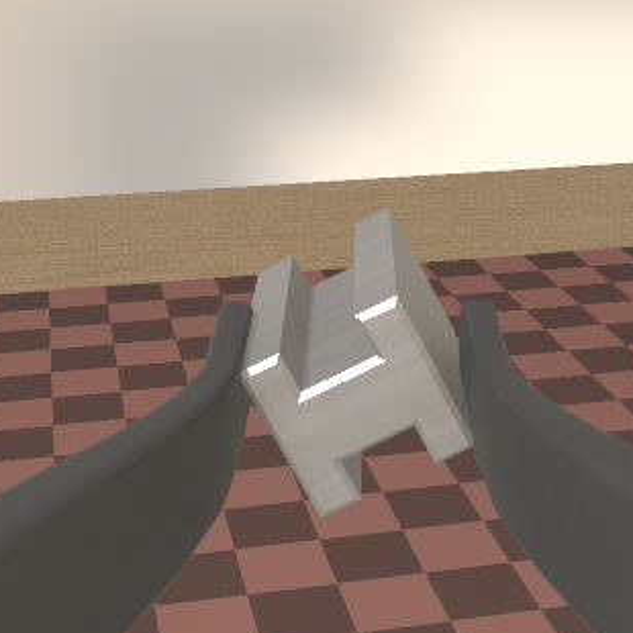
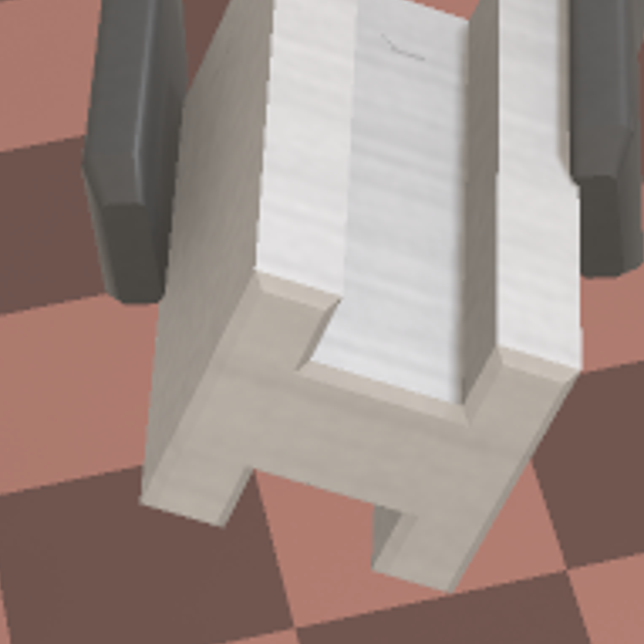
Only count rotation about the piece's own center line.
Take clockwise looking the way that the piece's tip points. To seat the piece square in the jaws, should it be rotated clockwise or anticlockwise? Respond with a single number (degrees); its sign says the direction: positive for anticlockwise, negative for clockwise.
-27.0
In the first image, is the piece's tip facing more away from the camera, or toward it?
away
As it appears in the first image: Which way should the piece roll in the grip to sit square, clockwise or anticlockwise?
clockwise
